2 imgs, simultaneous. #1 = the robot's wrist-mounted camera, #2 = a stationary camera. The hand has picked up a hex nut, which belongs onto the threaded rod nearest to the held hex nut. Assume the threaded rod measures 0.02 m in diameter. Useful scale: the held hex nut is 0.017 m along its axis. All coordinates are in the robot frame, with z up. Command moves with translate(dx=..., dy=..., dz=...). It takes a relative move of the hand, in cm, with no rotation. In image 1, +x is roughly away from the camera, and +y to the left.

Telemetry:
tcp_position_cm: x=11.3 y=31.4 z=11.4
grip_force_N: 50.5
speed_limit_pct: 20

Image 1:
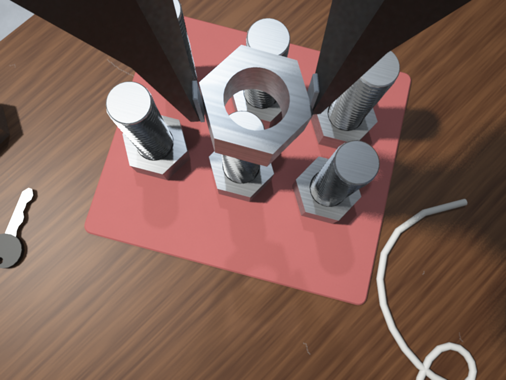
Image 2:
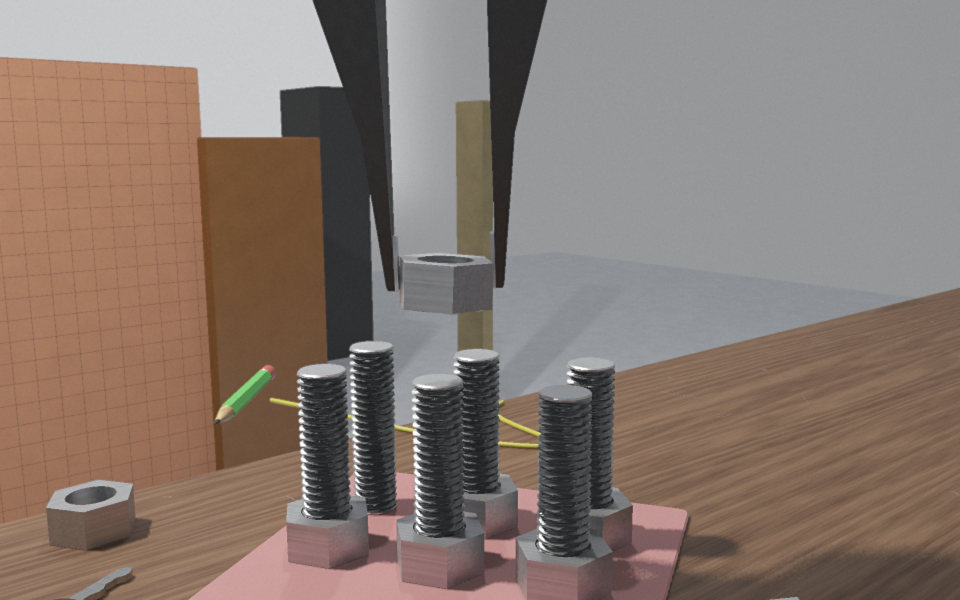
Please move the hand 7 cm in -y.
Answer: translate(dx=0.0, dy=-7.0, dz=0.0)

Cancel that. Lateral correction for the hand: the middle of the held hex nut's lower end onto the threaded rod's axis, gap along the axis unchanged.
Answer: translate(dx=0.4, dy=0.4, dz=0.0)
